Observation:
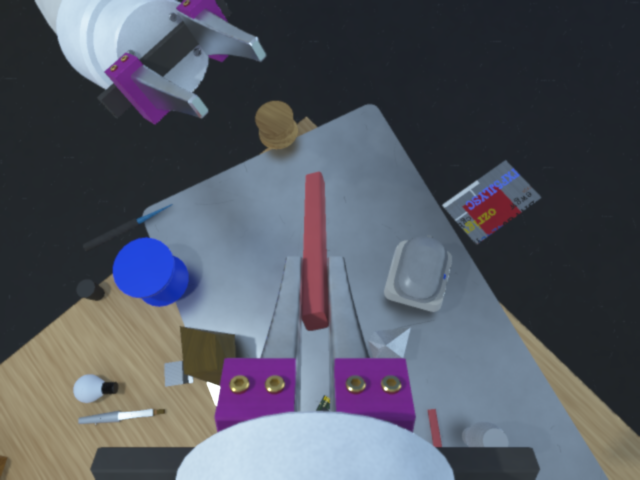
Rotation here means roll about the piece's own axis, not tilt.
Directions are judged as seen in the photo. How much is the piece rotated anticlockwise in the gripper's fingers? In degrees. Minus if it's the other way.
16
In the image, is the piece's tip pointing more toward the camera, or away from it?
Away
